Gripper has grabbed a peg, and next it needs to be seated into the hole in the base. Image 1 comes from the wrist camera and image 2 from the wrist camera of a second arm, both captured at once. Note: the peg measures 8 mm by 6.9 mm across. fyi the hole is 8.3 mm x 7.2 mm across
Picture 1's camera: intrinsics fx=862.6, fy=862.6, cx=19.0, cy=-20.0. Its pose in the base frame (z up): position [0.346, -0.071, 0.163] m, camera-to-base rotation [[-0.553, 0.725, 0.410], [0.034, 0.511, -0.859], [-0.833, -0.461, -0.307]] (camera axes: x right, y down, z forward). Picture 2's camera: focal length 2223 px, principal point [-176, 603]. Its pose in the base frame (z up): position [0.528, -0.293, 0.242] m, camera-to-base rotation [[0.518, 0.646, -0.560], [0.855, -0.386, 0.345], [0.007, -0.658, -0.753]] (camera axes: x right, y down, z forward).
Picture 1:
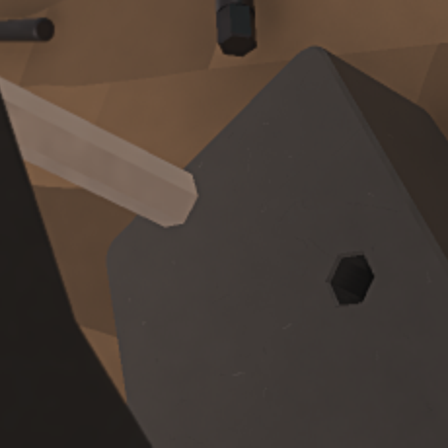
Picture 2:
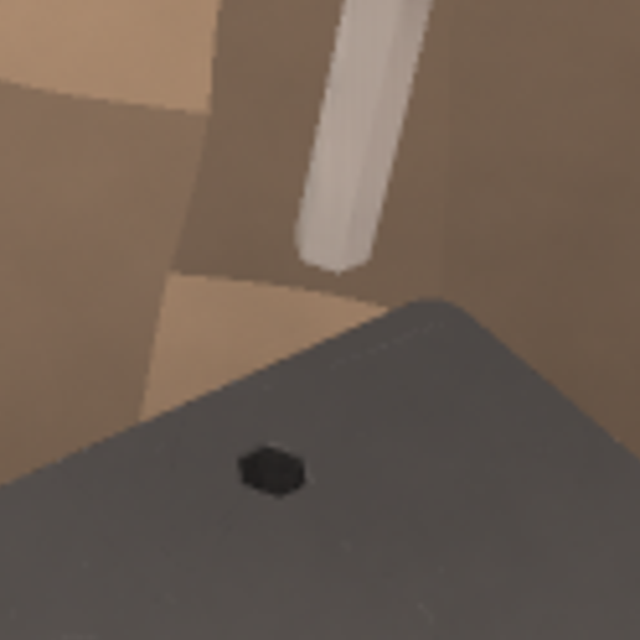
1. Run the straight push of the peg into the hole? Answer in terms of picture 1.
Not yet. Shift the peg 1 mm toward the top of the picture. Then slide it straight in.
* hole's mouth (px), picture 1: [349, 278]
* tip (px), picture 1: [178, 200]
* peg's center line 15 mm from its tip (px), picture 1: [89, 156]
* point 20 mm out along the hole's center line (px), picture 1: [248, 228]
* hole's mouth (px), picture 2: [273, 468]
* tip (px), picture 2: [331, 247]
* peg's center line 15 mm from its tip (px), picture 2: [359, 126]
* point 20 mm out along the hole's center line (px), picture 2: [303, 336]
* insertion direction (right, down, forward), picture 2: [-0.01, 0.66, 0.75]
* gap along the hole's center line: 32 mm
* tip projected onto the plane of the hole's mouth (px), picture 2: [280, 469]
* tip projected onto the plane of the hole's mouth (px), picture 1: [348, 284]
